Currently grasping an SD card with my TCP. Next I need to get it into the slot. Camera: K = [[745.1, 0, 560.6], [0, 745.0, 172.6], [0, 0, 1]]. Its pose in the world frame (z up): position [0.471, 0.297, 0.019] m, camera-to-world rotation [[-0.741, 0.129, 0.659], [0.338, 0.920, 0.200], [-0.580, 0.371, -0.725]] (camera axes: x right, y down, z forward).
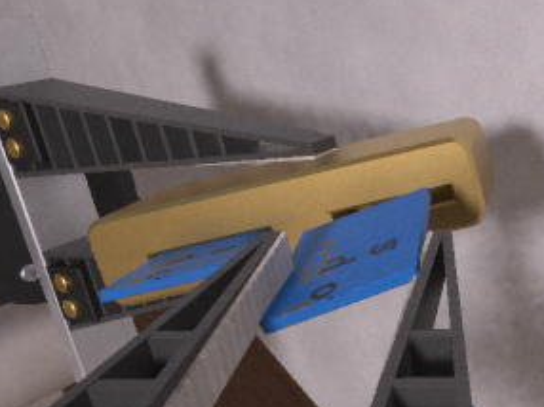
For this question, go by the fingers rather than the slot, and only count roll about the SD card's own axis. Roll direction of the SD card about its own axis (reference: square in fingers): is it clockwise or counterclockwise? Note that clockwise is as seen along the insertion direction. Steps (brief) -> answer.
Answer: Across its leading end, its midline runs from (306, 235) to (428, 191)
Square in the fingers, that would run from (300, 217) to (433, 209)
So it's rolled about 18° counterclockwise
=> Counterclockwise
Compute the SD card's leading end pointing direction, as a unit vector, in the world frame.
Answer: [0.66, -0.17, -0.73]
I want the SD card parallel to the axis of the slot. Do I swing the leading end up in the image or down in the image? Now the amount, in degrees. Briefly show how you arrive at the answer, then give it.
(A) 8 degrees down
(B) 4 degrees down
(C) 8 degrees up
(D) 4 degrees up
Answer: Leading end at (367, 213)
30 mm back along its center line: (342, 294)
If it were straight, that would be at (320, 266)
The difference has a component of 29.1 px down in the image
At about 6.56 px/mm, that's 29.1 / 6.56 = 4.4 mm
Its tail end leans asin(4.4 / 30) = 8° that way, so its leading end points up in the image
=> A
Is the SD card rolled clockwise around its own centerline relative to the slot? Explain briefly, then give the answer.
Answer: Across its leading end, its midline runs from (306, 235) to (428, 191)
Matched to the slot, that would run from (303, 229) to (431, 197)
So it's rolled about 6° counterclockwise
=> No
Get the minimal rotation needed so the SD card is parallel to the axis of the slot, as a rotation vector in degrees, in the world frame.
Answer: [8, 2, 6]
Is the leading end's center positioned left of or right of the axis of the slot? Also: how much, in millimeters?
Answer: 1.9 mm left
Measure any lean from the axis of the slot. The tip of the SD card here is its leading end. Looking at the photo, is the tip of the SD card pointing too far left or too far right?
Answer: It's pointing too far left.
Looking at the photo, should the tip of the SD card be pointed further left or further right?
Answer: It should be pointed further right.
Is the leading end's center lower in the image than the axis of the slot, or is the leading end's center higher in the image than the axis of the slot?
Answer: Higher
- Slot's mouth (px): (391, 207)
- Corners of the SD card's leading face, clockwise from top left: (303, 231), (426, 186), (431, 196), (308, 240)
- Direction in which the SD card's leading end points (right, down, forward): [-0.12, -0.34, 0.93]
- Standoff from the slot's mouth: 12.2 mm
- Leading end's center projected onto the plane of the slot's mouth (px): (381, 197)
